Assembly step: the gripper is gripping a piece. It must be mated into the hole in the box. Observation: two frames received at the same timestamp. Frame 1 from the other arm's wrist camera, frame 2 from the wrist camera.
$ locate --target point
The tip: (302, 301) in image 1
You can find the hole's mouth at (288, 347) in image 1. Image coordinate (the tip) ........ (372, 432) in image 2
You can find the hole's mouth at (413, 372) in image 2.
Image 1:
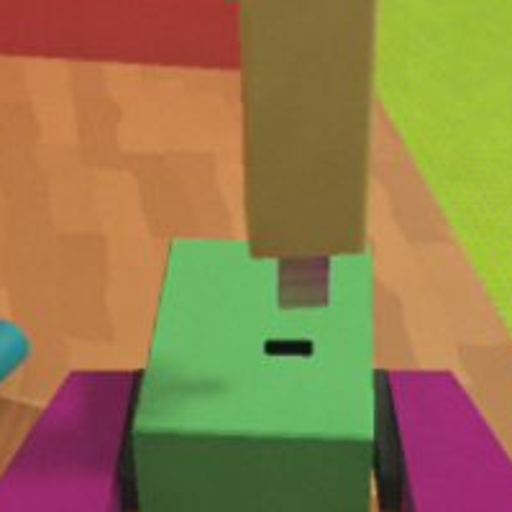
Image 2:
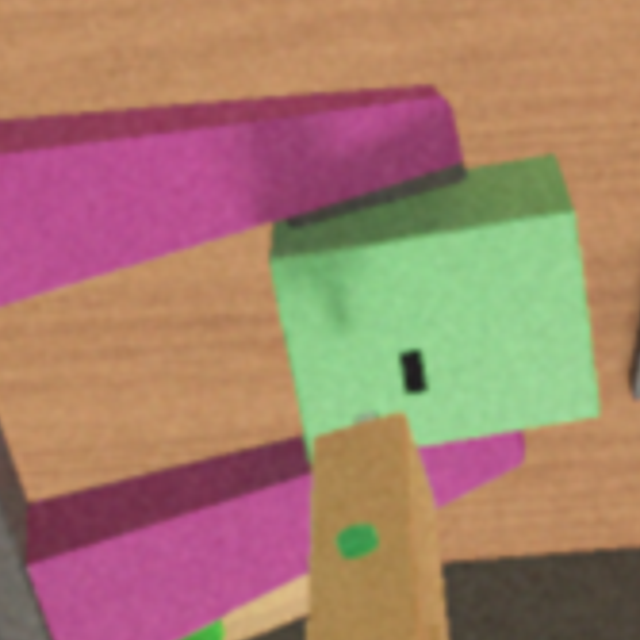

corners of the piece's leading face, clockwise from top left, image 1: (275, 294), (326, 291), (329, 307), (277, 310)
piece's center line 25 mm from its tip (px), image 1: (305, 63)
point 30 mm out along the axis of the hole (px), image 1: (290, 86)
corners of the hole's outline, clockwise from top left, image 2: (396, 351), (421, 347), (429, 392), (404, 396)
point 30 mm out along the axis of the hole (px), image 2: (425, 506)
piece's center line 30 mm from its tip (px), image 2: (377, 583)
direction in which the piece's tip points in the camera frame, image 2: [-0.01, -0.47, 0.88]
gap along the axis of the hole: 9.8 mm
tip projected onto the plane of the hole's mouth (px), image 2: (371, 392)
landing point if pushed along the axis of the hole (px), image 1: (301, 379)
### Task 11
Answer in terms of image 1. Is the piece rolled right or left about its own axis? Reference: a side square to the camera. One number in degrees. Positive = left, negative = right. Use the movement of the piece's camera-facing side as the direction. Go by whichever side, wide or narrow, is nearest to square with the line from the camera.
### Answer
-6
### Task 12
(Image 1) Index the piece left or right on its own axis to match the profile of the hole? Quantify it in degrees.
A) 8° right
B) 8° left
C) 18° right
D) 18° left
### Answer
B
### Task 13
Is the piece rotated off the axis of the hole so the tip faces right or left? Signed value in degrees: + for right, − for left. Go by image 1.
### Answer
0
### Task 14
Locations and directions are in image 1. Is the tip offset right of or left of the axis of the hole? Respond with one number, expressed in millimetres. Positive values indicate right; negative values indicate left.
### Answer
1.3
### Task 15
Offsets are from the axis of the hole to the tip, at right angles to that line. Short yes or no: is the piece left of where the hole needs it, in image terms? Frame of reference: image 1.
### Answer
No
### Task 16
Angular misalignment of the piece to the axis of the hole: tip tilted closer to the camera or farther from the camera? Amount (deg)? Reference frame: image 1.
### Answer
0°
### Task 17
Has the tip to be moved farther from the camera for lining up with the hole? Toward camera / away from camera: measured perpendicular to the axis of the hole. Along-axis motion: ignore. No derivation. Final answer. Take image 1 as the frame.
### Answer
yes
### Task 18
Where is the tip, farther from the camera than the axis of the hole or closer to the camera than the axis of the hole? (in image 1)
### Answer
closer
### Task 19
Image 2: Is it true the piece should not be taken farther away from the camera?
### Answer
Yes
